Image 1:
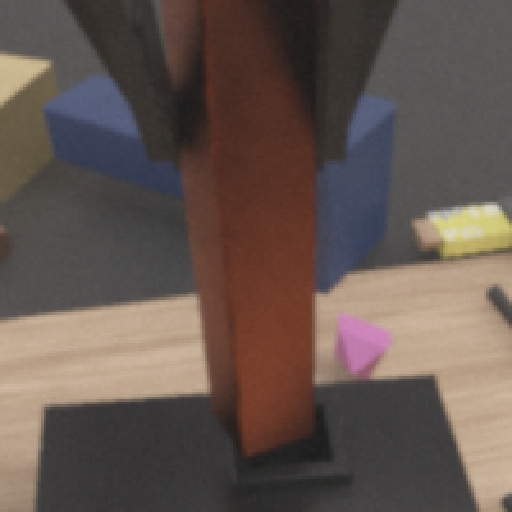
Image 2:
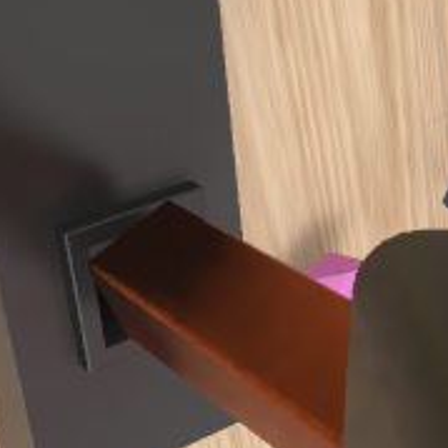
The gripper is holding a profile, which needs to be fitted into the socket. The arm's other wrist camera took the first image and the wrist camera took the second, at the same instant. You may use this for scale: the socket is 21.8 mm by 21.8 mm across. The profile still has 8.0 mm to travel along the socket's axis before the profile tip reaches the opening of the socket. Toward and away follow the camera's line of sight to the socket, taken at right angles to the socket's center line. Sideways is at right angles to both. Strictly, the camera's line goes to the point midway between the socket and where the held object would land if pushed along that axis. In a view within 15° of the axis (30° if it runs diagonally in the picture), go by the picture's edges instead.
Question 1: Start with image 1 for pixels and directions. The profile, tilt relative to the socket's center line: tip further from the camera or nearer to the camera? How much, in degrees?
0°
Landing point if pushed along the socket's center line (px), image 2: (130, 256)
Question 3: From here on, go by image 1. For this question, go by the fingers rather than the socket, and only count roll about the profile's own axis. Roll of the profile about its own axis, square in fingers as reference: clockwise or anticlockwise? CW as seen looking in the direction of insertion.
Anticlockwise
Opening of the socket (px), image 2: (146, 280)
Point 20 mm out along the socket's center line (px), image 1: (285, 369)
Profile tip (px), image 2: (151, 270)
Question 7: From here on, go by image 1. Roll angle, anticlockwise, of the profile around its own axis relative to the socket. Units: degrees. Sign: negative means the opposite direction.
20
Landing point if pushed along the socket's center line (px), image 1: (264, 445)
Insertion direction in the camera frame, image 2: [-0.54, -0.34, 0.77]
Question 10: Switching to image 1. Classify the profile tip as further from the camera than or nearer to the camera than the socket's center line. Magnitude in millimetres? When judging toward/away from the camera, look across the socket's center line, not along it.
Nearer, 3 mm
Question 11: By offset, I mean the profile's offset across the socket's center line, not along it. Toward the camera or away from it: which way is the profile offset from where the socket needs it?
Toward
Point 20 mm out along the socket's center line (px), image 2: (202, 318)
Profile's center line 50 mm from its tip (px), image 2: (318, 380)
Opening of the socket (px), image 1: (286, 435)
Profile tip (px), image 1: (262, 420)
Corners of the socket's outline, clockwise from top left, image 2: (88, 247), (188, 212), (200, 310), (105, 348)
